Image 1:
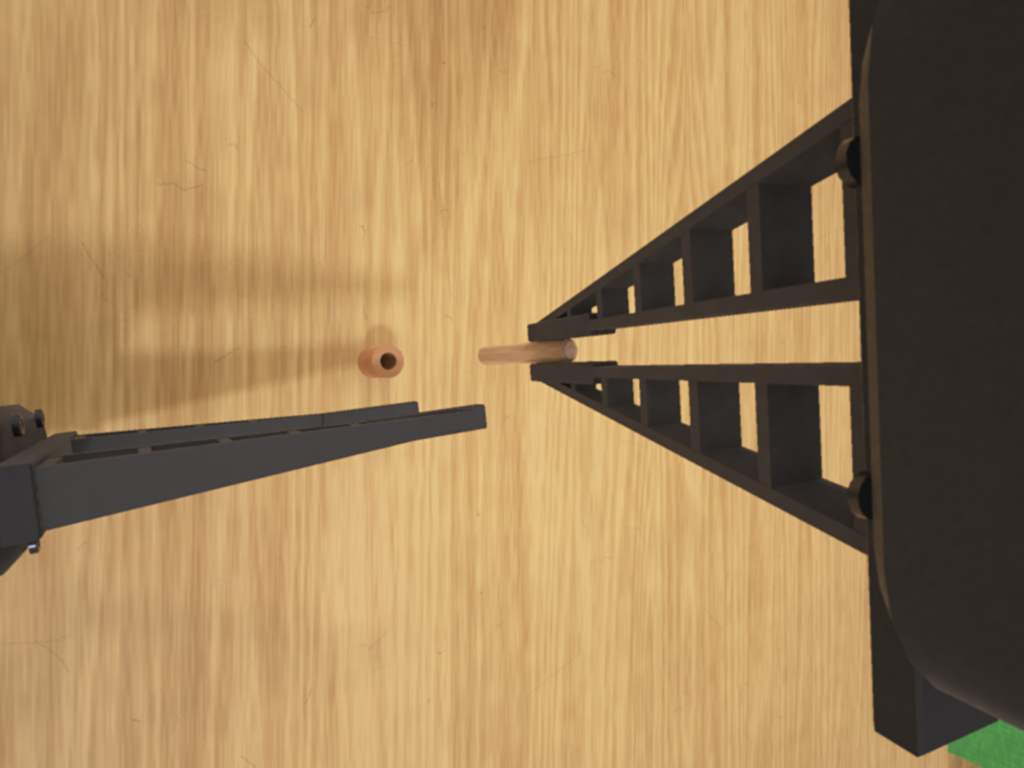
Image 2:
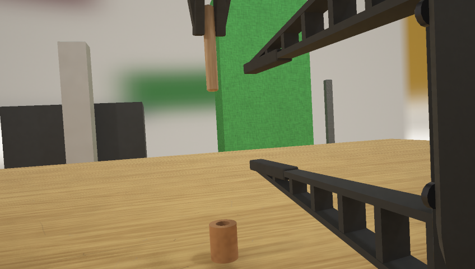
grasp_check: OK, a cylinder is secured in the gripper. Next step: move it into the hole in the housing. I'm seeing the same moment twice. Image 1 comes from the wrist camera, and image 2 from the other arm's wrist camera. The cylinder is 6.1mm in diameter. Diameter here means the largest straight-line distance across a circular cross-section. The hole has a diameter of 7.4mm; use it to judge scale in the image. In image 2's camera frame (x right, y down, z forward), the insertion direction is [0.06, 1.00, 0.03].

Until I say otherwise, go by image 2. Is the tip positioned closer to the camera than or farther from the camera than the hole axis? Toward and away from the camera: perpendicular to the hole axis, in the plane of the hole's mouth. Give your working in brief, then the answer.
Image 2: tip at [212, 91], hole at [222, 223]
Image 1: tip at [484, 355], hole at [388, 361]
Let g be the gap along the axis, d the offset away from image 2's camera, and s the offset to the right in image 2
s ≈ -1.3 mm
In image 2 it looks 66.9 mm out along the axis: 0.95 g + 0.3 d = 66.9
In image 1 it looks 30.8 mm out along the axis: 0.37 g + 0.89 d - 0.26 s = 30.8
Solving: g = 68.6 mm, d = 5.7 mm
So: Farther
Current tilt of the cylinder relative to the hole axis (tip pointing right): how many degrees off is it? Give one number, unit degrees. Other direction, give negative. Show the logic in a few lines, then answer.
Tip at [212, 91]
30 mm back along its center line: [209, 33]
If it were straight, that would be at [209, 33]
The difference has a component of 0.0 px right
At about 1.93 px/mm, that's 0.0 / 1.93 = 0.0 mm
Its back end leans asin(0.0 / 30) = 0° that way
So: 0
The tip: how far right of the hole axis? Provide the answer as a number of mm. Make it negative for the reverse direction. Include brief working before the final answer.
Tip at [212, 91], hole at [222, 223]
Gap along the axis ≈ 68.2 mm
Pushed straight in, it lands at [220, 220]
Its miss has a component of 2.4 px left
Scale that way ≈ 1.92 px/mm
Offset = 2.4 / 1.92 = 1.2 mm
So: -1.2
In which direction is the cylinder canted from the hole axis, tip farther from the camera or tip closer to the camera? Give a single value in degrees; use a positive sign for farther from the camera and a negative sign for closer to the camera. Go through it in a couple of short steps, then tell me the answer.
If it were straight, the cylinder would be seen about 96° from end-on
It's seen about 96° from end-on
Its back end leans 96 - 96 = 0°
So: 0
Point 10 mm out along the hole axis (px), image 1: [397, 360]
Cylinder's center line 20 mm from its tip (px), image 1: [519, 353]
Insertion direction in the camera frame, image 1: [-0.56, -0.01, 0.83]
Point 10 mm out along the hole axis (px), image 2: [221, 204]
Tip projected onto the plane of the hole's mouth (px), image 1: [401, 361]
